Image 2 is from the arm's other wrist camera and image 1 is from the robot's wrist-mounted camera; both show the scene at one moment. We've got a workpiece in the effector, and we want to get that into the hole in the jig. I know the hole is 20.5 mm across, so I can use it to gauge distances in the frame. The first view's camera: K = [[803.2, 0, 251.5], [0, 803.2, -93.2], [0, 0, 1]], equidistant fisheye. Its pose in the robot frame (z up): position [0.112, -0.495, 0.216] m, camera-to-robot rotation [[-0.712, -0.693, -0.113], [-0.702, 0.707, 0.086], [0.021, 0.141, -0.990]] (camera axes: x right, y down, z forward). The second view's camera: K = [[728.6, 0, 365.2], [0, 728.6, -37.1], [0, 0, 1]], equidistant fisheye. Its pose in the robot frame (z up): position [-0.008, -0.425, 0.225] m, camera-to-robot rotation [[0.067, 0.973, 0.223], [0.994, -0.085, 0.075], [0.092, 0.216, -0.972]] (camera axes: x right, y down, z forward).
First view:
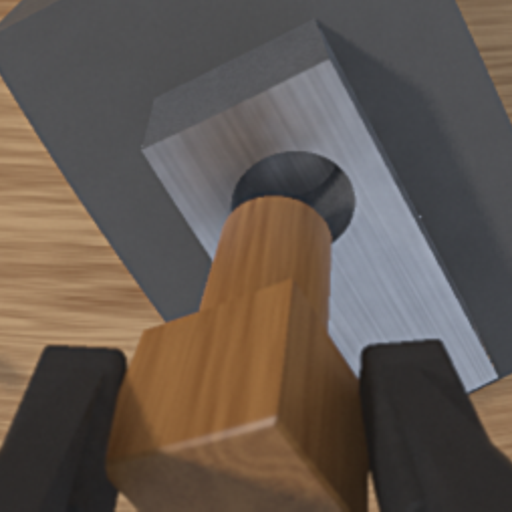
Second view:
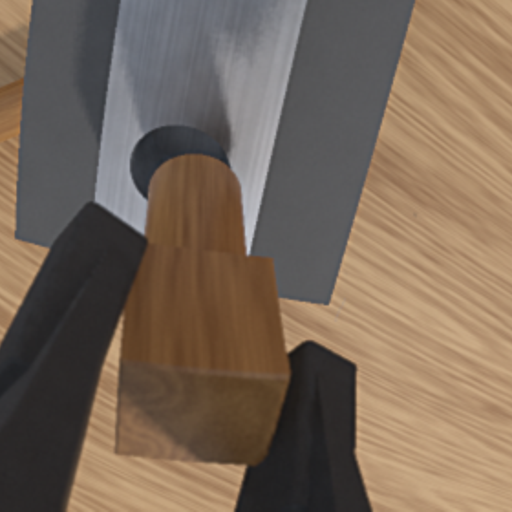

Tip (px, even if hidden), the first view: (276, 241)
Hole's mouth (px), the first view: (293, 206)
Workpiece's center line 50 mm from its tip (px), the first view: (236, 478)
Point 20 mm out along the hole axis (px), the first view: (303, 273)
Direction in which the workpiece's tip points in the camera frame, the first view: [0.11, -0.15, 0.98]
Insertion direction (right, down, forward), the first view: [-0.02, -0.14, 0.99]
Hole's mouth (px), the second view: (180, 171)
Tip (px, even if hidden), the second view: (195, 190)
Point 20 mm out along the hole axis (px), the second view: (164, 226)
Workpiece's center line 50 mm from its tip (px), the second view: (196, 397)
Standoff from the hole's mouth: 7.1 mm
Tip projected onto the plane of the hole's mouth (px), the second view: (199, 172)
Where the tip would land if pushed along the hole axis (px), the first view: (274, 218)
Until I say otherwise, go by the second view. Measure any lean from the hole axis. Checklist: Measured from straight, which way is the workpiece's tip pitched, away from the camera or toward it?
The tip is pitched 3° toward the camera.
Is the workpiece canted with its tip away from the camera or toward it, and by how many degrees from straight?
Tip toward the camera, 3°
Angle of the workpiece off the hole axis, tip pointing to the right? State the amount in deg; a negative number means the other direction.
-7
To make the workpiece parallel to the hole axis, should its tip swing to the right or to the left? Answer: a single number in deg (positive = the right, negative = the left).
7
